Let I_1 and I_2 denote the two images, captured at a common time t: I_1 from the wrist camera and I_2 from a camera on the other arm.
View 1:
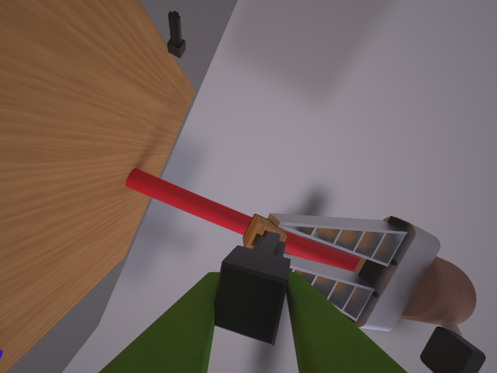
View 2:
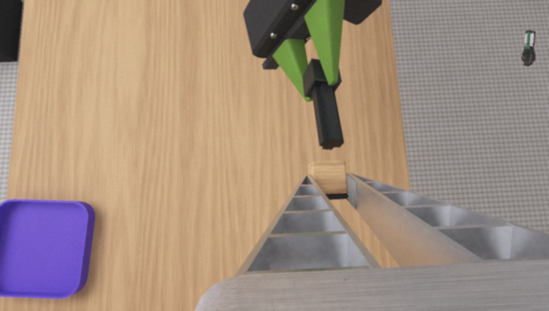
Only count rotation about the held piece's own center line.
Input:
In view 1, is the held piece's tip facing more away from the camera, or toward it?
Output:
Away

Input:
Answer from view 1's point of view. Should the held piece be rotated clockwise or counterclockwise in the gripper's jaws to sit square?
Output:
Counterclockwise

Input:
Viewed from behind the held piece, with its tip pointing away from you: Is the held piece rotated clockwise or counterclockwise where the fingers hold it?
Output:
Clockwise

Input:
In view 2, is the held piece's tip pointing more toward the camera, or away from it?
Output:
Toward
